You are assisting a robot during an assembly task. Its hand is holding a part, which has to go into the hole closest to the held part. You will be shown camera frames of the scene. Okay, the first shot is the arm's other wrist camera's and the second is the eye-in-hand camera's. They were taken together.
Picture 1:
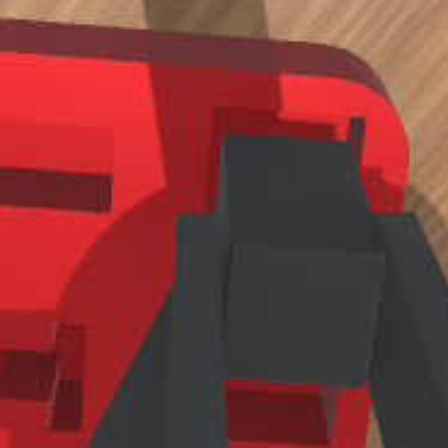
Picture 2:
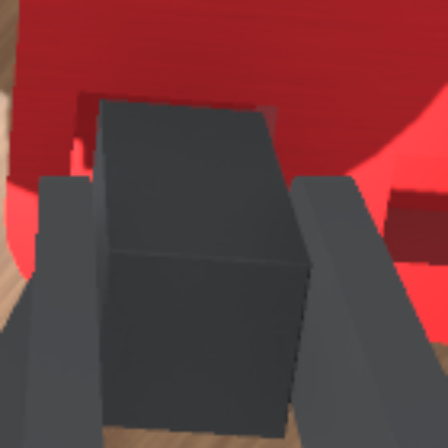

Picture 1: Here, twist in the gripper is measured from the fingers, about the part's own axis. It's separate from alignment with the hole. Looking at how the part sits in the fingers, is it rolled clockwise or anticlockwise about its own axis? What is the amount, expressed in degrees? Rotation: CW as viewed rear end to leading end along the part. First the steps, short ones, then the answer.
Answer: Across its leading end, its midline runs from (217, 189) to (339, 198)
Square in the fingers, that would run from (217, 194) to (339, 194)
So it's rolled about 5° clockwise
=> Clockwise, 5°
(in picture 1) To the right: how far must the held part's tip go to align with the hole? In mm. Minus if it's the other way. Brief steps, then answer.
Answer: Leading end at (278, 194), hole at (282, 184)
Gap along the axis ≈ 0.2 mm
Pushed straight in, it lands at (278, 193)
Its miss has a component of 5.2 px to the left
Scale that way ≈ 6.92 px/mm
Offset = 5.2 / 6.92 = 0.8 mm
=> 0.8
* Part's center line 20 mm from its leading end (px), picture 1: (288, 249)
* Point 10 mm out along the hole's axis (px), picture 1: (286, 210)
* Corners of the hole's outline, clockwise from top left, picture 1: (213, 105), (367, 117), (347, 259), (200, 248)
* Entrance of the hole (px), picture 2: (167, 191)
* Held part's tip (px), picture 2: (172, 180)
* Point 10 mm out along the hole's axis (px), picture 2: (173, 227)
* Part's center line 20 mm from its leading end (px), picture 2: (184, 255)
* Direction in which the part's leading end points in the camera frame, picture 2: [0.00, -0.40, 0.92]
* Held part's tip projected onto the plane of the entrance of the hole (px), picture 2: (172, 179)
